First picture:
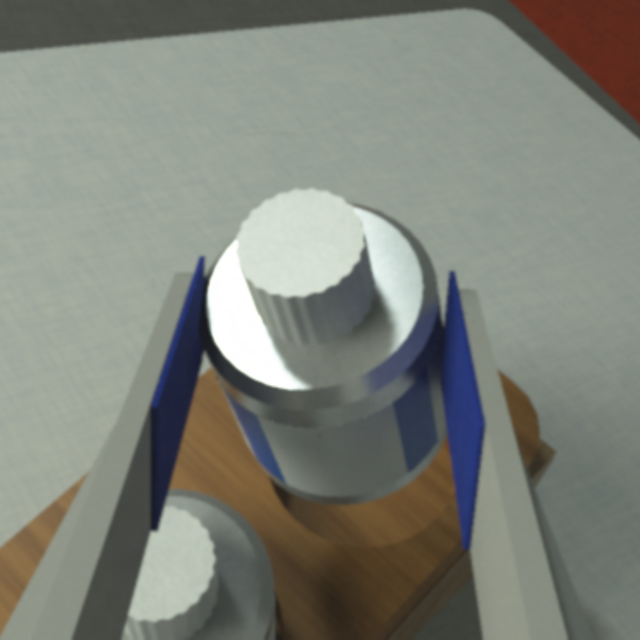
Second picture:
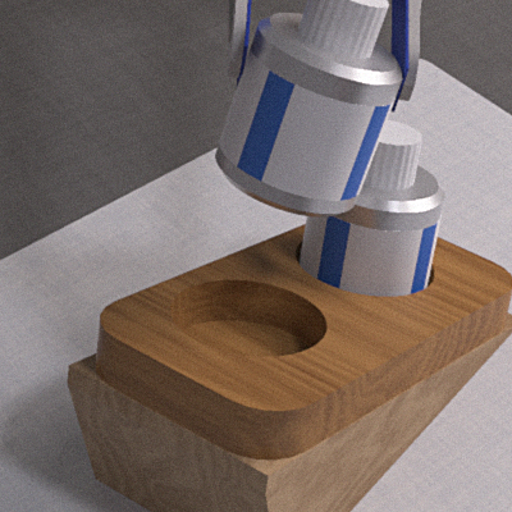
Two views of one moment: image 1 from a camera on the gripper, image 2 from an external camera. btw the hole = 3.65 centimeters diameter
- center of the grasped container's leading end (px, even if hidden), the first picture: (348, 410)
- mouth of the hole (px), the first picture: (363, 451)
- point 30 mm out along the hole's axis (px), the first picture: (374, 375)
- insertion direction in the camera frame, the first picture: [-0.04, 0.59, 0.81]
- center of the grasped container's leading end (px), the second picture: (283, 185)
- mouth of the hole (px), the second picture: (249, 316)
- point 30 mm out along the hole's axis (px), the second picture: (266, 200)
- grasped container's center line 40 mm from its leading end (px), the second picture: (340, 24)
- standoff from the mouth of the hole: 31 mm
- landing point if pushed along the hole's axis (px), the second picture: (265, 303)
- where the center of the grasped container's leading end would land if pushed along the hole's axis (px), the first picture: (340, 486)
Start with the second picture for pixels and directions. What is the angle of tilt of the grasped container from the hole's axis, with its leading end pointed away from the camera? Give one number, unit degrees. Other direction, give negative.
-1
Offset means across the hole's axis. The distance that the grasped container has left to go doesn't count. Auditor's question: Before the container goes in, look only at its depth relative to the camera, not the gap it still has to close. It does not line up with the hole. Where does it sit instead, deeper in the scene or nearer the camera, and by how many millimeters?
Deeper in the scene, 8 mm
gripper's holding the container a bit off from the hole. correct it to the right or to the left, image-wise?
to the left
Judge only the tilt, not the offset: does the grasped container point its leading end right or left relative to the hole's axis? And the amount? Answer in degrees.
left, 10°
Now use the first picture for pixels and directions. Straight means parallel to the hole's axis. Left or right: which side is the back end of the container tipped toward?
Left
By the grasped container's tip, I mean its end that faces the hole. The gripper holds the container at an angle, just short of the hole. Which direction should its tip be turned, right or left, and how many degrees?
Left, 10 degrees
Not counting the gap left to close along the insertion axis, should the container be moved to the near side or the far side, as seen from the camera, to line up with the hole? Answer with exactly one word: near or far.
far
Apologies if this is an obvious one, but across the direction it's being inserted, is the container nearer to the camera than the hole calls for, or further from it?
nearer
